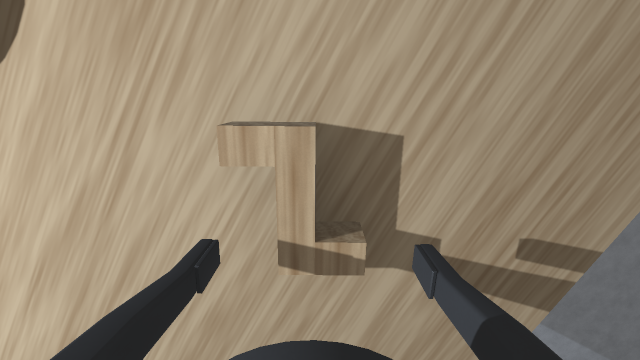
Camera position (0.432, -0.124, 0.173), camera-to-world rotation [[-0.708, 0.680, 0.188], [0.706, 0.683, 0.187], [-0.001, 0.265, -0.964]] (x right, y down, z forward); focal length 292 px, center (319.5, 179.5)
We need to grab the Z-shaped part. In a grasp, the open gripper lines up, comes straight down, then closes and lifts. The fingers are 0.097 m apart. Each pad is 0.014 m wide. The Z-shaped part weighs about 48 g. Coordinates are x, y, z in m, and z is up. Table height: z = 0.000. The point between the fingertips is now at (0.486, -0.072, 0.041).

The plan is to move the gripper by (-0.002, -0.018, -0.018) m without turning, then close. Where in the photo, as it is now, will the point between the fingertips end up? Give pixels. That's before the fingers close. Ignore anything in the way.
(296, 214)

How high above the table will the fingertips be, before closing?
0.023 m

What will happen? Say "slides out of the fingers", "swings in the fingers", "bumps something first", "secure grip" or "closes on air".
secure grip
